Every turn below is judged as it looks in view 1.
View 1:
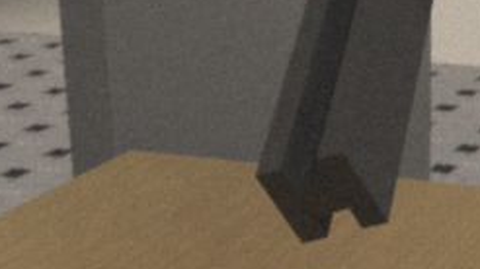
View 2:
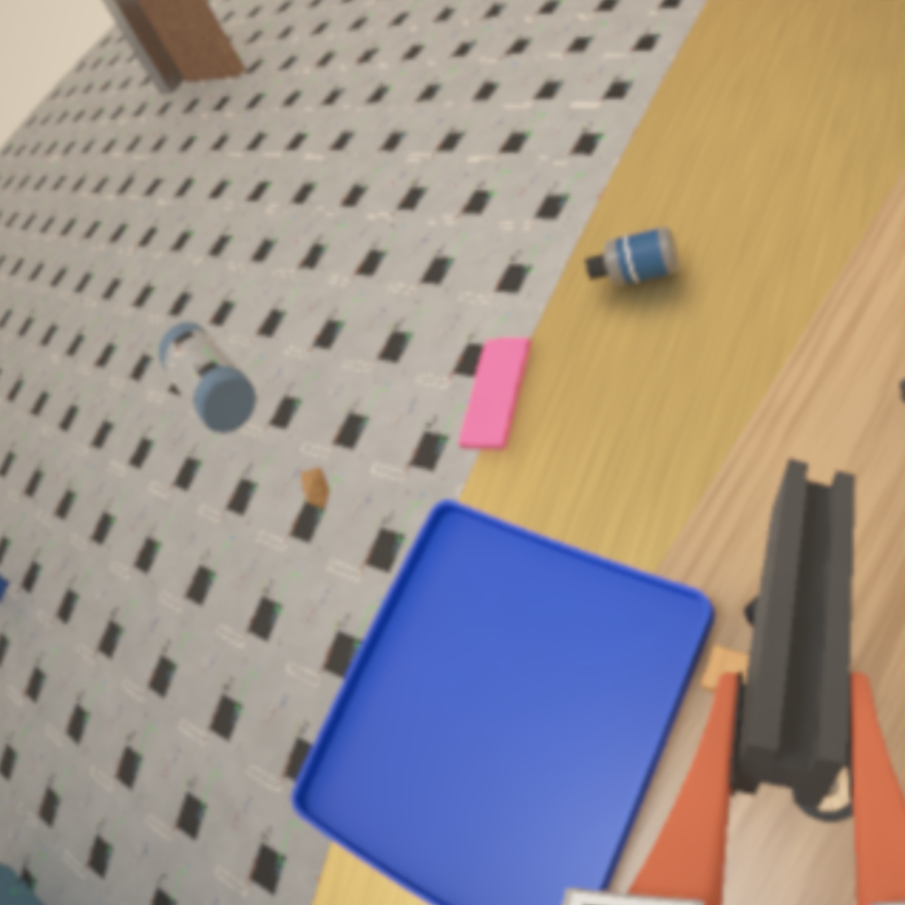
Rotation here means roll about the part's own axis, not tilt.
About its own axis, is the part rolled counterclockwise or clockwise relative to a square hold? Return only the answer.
Counterclockwise
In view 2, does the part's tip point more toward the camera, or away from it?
Away
